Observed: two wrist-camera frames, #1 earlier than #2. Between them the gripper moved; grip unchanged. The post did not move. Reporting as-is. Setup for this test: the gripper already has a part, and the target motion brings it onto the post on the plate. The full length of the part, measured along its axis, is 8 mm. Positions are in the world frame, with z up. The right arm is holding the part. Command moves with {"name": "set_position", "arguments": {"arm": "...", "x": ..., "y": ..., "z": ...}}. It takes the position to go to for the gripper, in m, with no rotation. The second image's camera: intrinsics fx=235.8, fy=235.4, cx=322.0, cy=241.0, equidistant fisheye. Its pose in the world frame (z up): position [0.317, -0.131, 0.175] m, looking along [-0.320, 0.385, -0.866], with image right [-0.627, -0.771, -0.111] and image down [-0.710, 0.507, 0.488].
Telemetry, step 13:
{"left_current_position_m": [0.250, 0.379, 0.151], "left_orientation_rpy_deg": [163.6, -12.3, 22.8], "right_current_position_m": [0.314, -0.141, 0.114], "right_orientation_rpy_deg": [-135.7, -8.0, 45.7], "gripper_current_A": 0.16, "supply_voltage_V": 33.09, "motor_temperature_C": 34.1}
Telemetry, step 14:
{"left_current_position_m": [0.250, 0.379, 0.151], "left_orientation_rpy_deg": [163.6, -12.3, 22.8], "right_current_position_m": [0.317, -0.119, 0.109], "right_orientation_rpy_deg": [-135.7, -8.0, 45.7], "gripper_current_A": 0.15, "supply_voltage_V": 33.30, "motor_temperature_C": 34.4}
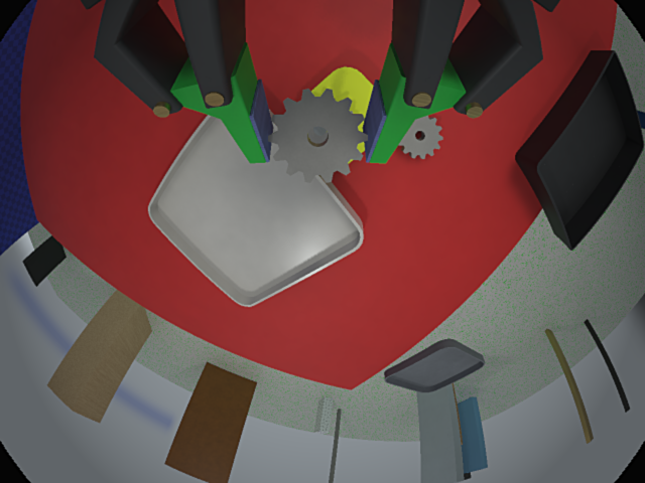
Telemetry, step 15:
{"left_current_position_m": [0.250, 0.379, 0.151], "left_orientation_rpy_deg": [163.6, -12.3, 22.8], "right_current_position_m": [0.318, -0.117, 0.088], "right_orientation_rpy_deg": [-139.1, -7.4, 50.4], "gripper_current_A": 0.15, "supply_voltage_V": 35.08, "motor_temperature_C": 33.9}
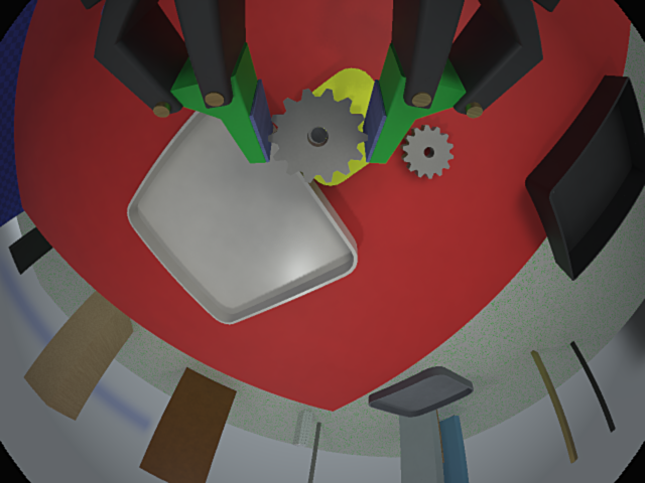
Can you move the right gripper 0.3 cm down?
{"name": "set_position", "arguments": {"arm": "right", "x": 0.318, "y": -0.117, "z": 0.085}}

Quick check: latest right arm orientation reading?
[-139.1, -7.4, 50.4]

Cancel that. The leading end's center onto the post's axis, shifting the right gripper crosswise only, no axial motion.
{"name": "set_position", "arguments": {"arm": "right", "x": 0.318, "y": -0.116, "z": 0.088}}
